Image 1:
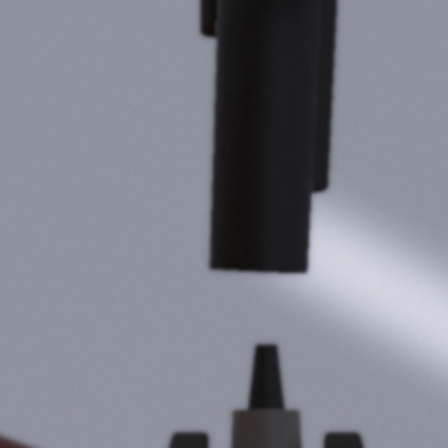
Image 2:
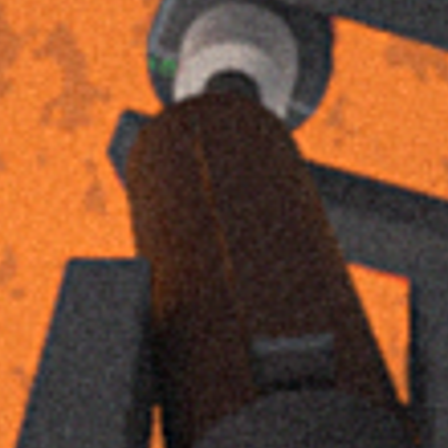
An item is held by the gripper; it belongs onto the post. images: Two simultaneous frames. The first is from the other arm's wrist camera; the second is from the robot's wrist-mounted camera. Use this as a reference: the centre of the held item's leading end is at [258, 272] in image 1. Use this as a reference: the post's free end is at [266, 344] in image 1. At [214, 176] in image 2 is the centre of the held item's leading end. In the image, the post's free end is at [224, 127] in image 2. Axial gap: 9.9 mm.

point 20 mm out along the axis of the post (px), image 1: [266, 199]
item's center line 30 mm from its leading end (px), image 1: [267, 43]
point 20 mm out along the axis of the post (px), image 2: [207, 203]
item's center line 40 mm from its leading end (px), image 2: [270, 385]
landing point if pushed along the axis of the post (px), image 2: [222, 140]
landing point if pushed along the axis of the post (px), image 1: [258, 344]
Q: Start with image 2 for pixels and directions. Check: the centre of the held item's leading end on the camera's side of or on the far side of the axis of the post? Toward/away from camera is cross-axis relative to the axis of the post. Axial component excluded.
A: far side
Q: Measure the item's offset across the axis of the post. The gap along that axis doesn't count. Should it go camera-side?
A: Yes.
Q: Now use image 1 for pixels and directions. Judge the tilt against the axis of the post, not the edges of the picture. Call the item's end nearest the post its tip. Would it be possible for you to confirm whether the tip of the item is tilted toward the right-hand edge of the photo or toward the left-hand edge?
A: It is tilted toward the left-hand edge.
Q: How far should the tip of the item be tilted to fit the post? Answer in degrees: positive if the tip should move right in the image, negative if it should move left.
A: +2°
